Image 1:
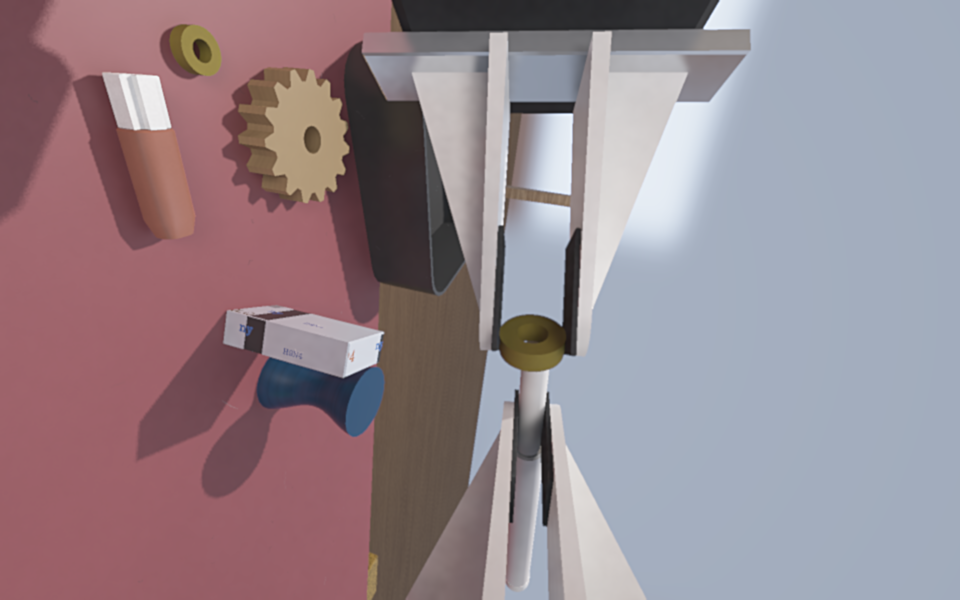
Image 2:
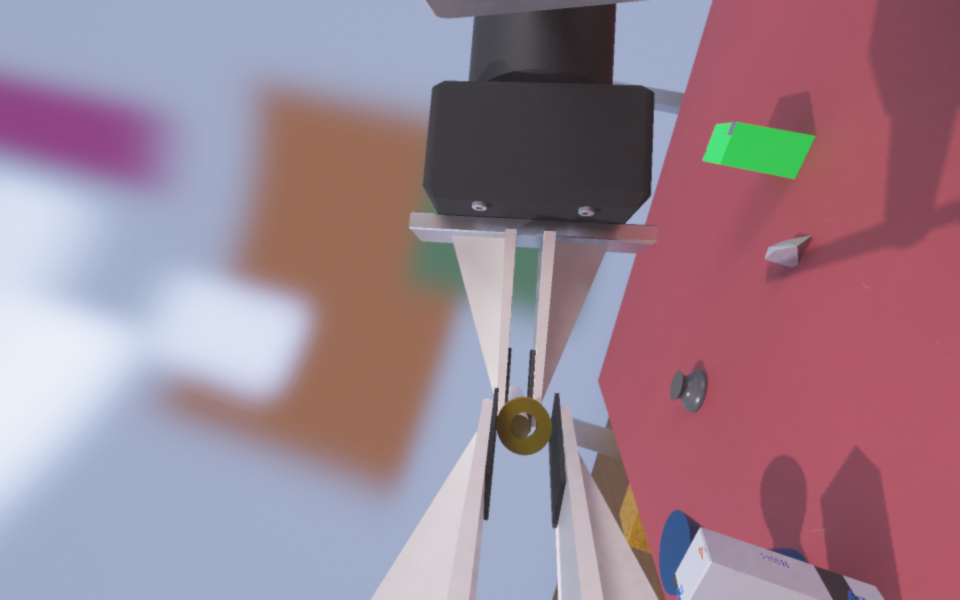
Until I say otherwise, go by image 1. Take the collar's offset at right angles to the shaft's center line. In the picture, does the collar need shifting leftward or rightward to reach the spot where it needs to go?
It needs shifting rightward.
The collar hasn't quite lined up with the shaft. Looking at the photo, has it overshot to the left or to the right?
It has overshot to the left.
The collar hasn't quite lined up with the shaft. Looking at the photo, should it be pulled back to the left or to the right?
It should be pulled back to the right.
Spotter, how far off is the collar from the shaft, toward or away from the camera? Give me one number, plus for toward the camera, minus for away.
+1.2 mm
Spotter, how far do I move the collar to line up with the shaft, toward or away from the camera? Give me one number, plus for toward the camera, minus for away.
-1.2 mm
